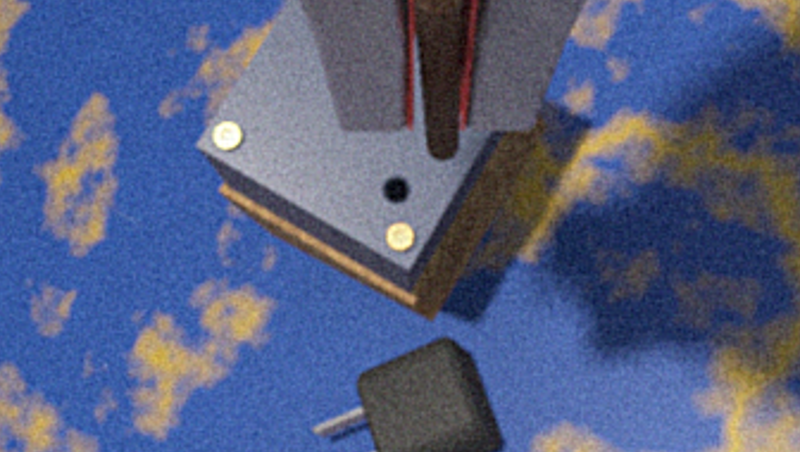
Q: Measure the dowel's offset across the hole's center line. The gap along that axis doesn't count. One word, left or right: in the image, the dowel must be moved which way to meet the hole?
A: left
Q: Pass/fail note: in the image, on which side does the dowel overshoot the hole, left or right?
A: Right
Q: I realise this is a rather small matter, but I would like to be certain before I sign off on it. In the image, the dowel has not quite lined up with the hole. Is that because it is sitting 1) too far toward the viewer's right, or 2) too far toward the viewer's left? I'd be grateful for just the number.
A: 1
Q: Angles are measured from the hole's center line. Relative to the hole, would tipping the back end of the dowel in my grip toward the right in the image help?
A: Yes
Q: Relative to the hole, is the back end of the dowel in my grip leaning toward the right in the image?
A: No
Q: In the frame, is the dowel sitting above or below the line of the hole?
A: Below
